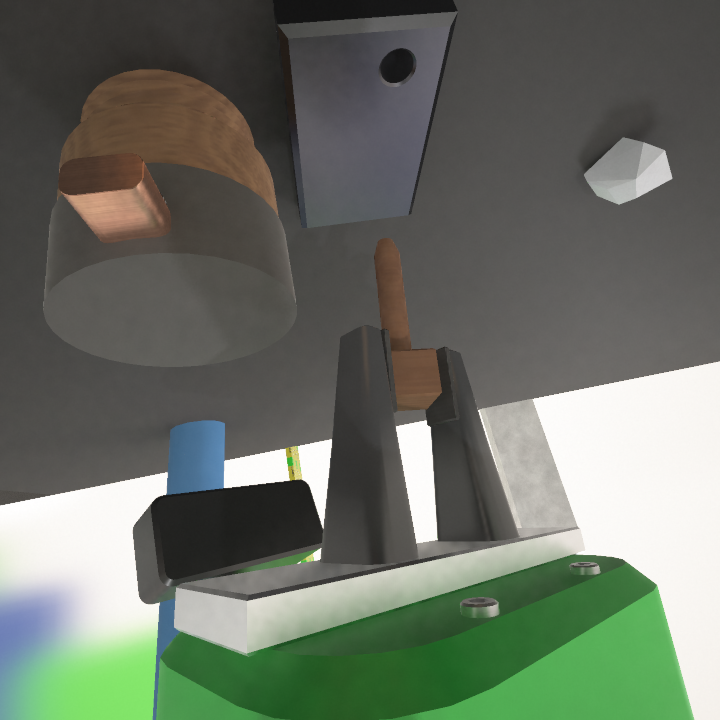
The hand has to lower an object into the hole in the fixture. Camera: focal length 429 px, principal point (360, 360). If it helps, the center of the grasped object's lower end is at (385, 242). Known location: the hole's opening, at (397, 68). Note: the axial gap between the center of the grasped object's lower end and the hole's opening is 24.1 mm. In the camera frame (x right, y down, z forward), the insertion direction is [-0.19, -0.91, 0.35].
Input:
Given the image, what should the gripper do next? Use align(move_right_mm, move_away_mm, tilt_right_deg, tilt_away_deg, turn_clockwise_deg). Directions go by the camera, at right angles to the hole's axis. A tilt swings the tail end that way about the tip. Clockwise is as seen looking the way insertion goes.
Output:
align(13.9, -24.5, 7, 0, 0)

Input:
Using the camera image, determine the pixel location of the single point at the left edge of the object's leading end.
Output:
(377, 244)

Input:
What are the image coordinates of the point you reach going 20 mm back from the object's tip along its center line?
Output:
(393, 313)

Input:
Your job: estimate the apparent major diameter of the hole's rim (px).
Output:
37

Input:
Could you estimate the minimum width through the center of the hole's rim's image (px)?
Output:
30

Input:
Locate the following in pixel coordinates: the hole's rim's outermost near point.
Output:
(394, 52)

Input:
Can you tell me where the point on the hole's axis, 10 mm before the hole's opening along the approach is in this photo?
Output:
(408, 100)
